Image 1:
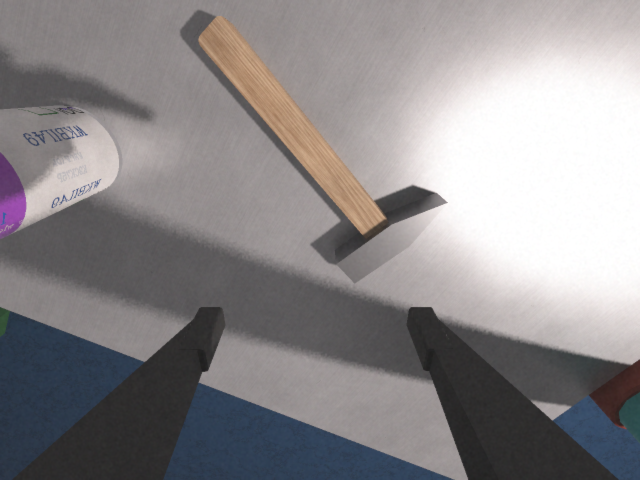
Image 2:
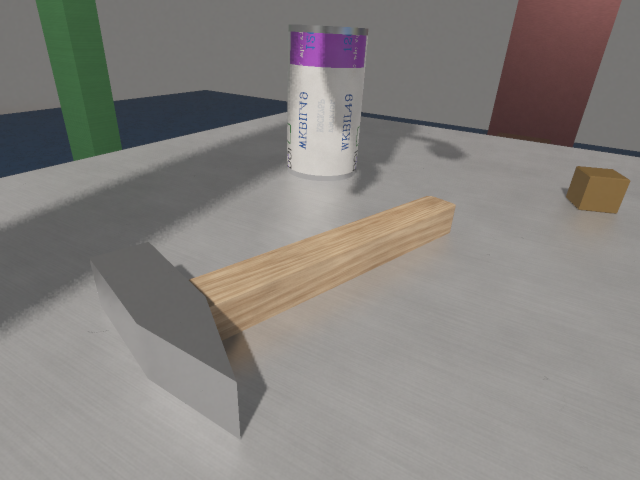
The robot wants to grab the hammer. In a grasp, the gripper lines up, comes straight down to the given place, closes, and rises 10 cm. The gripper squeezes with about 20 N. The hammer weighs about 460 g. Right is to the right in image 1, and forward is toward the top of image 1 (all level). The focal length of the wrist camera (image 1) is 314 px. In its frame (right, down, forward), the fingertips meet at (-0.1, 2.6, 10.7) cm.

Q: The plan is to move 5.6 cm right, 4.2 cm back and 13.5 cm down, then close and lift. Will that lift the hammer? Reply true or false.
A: false
